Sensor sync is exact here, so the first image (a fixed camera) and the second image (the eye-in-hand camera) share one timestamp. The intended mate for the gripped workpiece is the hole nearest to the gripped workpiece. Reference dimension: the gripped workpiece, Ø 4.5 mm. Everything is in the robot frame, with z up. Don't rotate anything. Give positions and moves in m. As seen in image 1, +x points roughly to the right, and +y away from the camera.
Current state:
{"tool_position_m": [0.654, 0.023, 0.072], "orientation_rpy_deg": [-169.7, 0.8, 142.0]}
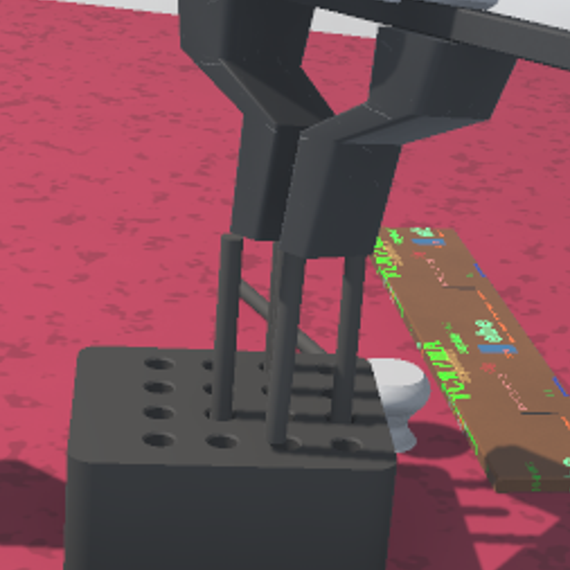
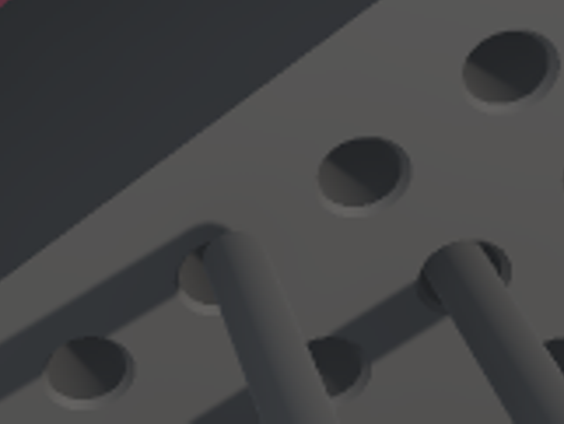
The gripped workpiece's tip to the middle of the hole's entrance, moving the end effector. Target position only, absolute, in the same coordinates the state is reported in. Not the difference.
[0.656, 0.026, 0.070]
